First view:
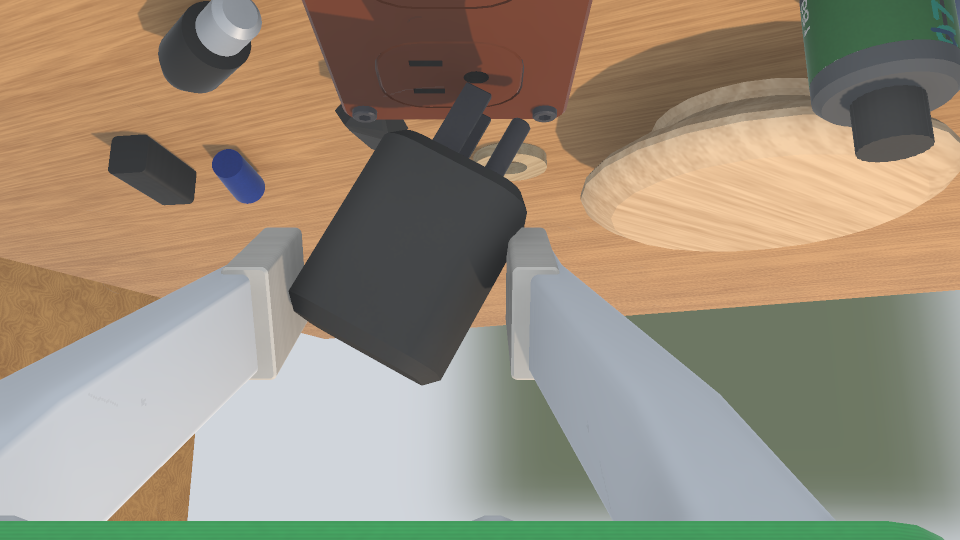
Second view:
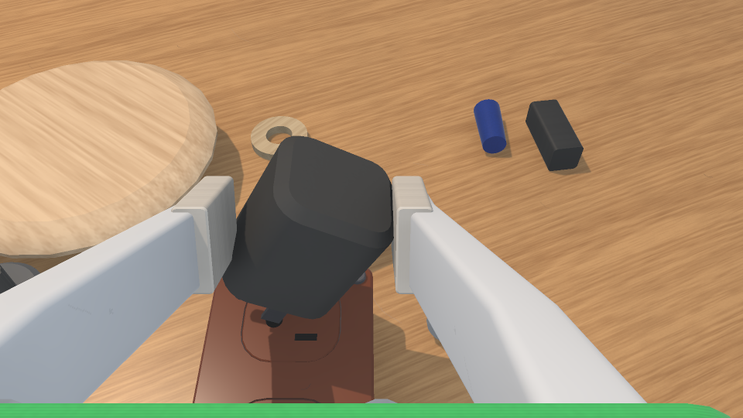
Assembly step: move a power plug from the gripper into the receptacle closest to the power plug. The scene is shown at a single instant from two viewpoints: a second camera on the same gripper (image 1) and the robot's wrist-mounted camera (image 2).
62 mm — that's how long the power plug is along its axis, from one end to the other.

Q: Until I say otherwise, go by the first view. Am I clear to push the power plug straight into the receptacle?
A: Not yet. Swing the power plug's back end 29 degrees right, pivoting on its tip. Shift the power plug 11 mm left and 4 mm towards the camera. Then slide it straight in.
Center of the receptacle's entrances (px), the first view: (450, 77)
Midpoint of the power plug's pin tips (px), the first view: (499, 111)
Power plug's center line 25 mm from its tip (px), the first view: (446, 202)
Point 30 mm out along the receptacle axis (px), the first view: (449, 203)
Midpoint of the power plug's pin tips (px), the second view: (257, 299)
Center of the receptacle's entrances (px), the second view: (291, 319)
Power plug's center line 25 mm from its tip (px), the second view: (286, 259)
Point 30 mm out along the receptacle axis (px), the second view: (281, 268)
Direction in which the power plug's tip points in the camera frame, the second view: [-0.48, 0.59, 0.65]
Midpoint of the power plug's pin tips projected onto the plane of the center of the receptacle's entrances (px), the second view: (259, 308)
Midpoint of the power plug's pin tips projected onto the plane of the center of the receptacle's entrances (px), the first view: (499, 86)

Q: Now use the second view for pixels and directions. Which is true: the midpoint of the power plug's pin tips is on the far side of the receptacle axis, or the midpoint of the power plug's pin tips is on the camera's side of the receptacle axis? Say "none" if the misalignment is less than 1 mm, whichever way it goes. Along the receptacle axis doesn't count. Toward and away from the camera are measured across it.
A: Far side

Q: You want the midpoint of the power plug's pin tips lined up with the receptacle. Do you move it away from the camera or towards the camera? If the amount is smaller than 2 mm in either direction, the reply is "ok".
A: Towards
